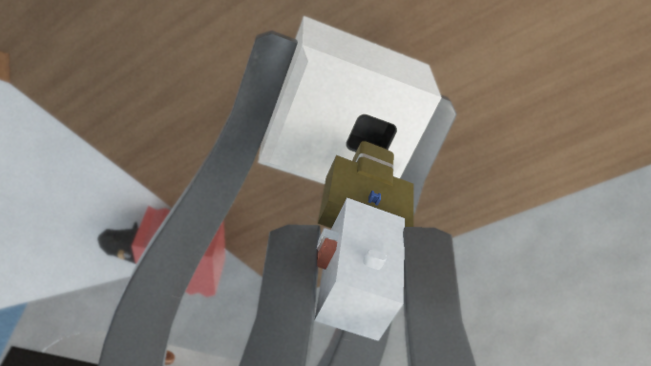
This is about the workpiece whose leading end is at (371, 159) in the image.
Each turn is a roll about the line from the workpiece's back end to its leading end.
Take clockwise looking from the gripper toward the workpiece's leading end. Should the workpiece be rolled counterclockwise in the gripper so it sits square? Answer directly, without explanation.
Yes
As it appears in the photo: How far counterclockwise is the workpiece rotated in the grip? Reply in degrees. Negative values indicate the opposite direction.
-21
